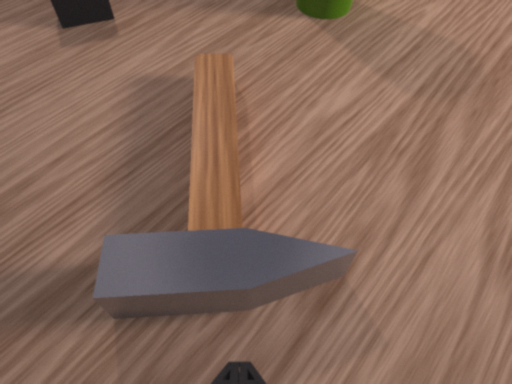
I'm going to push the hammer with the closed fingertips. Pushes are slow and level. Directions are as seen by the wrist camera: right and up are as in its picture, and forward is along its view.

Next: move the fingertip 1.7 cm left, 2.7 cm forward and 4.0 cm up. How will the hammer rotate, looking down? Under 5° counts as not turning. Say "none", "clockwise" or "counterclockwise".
none
